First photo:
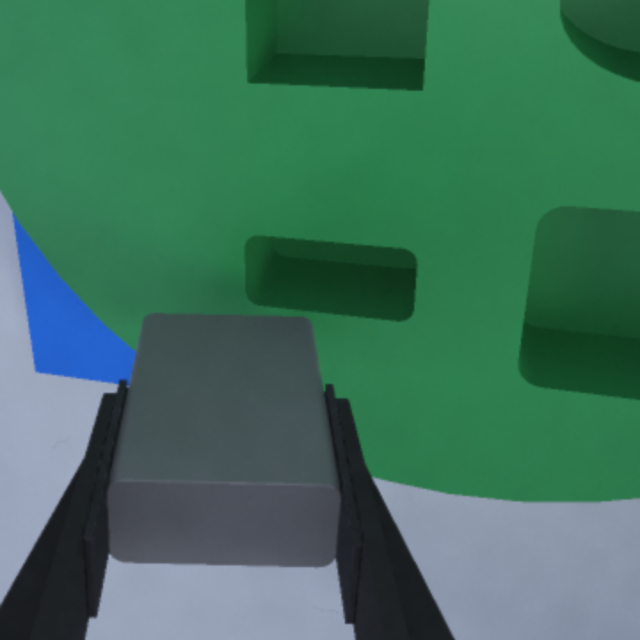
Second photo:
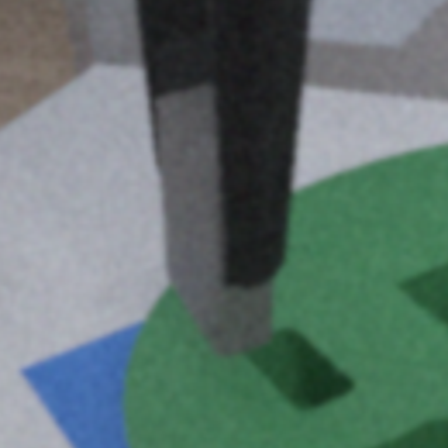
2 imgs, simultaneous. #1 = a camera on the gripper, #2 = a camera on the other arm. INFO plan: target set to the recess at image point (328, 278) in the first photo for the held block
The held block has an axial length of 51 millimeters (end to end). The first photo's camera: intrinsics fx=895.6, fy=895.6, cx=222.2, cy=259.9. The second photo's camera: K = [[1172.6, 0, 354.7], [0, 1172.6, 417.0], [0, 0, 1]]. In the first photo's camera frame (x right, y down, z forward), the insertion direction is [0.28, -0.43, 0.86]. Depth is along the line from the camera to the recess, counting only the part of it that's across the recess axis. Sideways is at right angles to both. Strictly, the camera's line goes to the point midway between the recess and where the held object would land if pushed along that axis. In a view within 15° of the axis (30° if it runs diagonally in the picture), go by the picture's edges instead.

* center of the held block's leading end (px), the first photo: (227, 348)
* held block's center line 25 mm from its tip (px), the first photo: (225, 420)
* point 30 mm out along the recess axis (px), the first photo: (296, 357)
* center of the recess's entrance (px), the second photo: (296, 367)
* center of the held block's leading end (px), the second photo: (218, 305)
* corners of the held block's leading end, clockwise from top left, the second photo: (163, 271), (217, 254), (275, 341), (219, 360)
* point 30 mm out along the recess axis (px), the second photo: (279, 262)
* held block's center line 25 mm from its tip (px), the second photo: (217, 228)
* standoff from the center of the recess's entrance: 13.7 mm
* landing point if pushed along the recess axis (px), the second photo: (227, 351)
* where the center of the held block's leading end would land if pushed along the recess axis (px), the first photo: (245, 314)
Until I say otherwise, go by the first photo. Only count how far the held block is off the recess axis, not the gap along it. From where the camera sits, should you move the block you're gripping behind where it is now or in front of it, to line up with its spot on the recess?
In front
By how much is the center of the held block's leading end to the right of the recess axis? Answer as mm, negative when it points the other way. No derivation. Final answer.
-12.0
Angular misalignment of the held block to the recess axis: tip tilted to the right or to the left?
left
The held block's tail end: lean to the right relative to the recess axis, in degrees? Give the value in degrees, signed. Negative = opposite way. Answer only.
+13.3
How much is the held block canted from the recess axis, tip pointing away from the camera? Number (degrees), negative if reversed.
+8.3
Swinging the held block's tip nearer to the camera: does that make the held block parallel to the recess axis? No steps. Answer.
yes
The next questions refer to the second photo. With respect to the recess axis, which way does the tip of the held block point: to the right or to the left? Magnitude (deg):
8.0 degrees left
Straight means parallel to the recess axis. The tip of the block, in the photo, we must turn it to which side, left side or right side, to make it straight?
right
